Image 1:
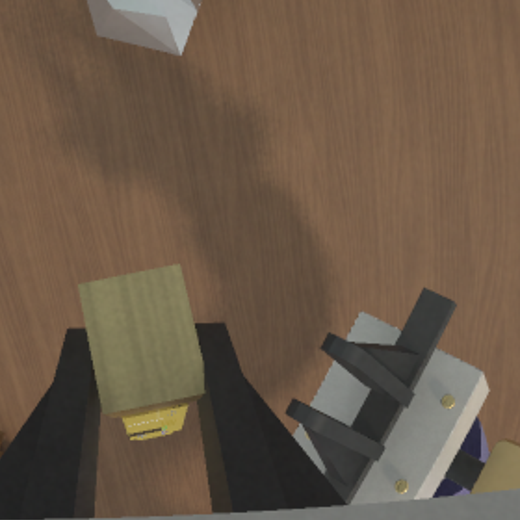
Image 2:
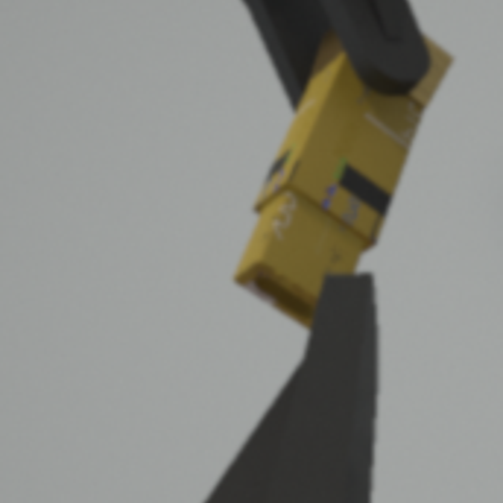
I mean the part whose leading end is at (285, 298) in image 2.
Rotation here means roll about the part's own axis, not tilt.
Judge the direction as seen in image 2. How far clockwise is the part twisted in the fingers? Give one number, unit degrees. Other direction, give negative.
10

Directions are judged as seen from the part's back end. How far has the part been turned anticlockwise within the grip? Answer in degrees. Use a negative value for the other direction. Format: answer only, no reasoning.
10

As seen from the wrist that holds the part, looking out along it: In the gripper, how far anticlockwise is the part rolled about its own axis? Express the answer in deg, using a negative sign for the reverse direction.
10

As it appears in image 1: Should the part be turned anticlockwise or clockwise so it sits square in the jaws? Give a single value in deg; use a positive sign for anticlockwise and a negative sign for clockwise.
-10
